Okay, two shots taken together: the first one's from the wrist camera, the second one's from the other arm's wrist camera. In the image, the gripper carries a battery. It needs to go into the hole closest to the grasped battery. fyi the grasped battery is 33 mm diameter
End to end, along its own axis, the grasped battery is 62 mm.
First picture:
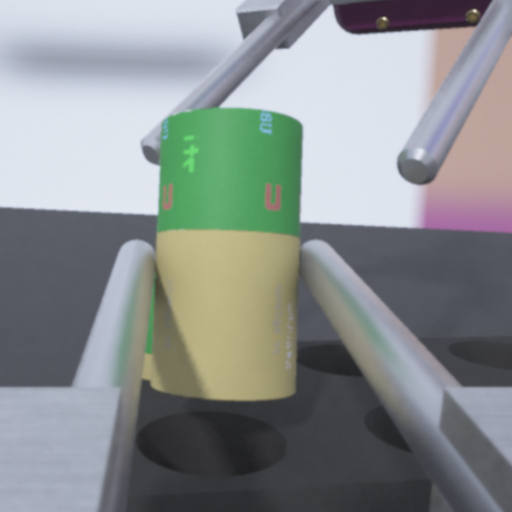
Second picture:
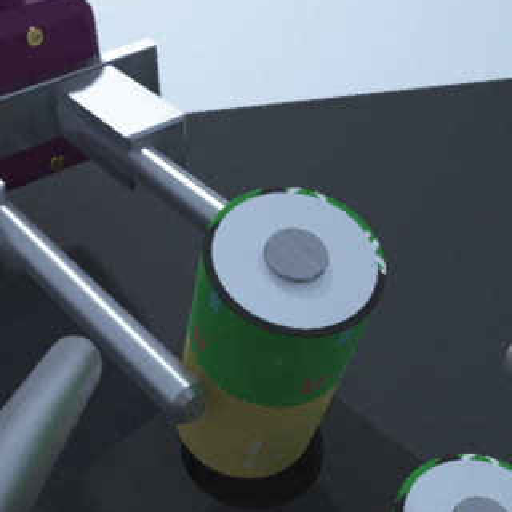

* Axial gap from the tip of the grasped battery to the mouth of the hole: 13.2 mm
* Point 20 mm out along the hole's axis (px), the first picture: [213, 357]
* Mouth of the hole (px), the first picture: [211, 439]

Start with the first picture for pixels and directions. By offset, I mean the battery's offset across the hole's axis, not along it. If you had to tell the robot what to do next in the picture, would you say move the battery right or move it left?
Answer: I'd say move it left.

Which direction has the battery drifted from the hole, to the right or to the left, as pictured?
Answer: It has drifted to the right.
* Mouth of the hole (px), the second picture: [252, 446]
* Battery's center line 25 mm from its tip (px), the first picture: [226, 279]
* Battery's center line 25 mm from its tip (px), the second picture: [262, 360]
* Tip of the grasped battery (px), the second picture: [244, 413]
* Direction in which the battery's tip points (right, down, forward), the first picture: [-0.04, 1.00, -0.05]

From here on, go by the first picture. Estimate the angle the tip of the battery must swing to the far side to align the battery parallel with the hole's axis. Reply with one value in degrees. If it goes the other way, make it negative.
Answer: 11
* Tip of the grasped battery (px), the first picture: [222, 388]

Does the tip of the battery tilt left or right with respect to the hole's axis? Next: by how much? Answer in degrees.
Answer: 1° left
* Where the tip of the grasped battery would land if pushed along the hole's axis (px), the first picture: [220, 443]

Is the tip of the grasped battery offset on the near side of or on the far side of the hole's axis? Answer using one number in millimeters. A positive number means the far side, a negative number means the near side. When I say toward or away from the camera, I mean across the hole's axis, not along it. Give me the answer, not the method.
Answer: -1.6
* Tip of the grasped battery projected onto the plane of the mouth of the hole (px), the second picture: [241, 445]

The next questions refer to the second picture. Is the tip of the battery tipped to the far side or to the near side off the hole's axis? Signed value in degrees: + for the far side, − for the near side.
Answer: 9

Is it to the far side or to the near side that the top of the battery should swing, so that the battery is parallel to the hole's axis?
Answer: Far side
